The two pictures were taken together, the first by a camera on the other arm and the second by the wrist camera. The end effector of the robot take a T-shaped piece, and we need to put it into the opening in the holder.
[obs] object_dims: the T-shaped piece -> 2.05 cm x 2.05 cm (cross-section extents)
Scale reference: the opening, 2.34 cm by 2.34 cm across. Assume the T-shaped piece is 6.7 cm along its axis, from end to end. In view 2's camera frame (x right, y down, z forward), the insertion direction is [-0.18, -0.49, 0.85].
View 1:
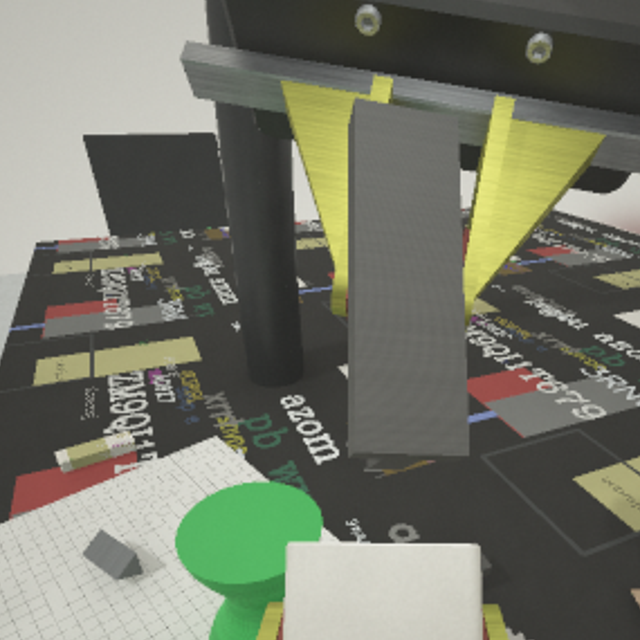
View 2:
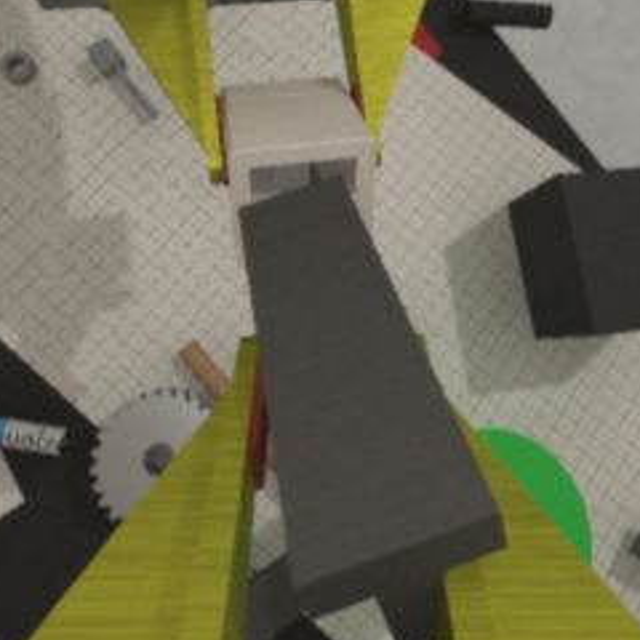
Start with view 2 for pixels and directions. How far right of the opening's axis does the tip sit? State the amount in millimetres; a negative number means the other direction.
-1.6
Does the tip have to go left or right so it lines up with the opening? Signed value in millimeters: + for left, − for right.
-1.6
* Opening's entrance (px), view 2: [304, 207]
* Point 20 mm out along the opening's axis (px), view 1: [384, 444]
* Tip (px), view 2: [303, 232]
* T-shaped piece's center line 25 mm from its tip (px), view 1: [395, 337]
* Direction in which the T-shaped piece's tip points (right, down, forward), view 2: [-0.19, -0.45, 0.87]
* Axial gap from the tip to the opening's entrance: 15.4 mm
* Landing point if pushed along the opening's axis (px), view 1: [397, 545]
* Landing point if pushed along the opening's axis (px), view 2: [292, 190]
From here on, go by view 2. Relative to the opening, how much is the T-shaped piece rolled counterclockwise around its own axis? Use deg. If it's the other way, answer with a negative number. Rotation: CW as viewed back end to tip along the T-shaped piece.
14
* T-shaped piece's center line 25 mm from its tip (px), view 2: [330, 319]
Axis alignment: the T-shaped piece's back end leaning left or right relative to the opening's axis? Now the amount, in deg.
1° right
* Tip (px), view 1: [397, 462]
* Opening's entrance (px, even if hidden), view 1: [383, 545]
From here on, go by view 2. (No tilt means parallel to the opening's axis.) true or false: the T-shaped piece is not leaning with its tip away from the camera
false
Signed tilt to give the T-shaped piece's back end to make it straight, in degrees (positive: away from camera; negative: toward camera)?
+2°
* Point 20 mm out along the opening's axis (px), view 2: [321, 265]
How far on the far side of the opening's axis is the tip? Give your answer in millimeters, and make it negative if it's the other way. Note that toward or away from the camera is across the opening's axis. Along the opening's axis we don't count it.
-5.2
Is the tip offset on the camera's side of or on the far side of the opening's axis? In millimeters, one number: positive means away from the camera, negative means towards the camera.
-5.2
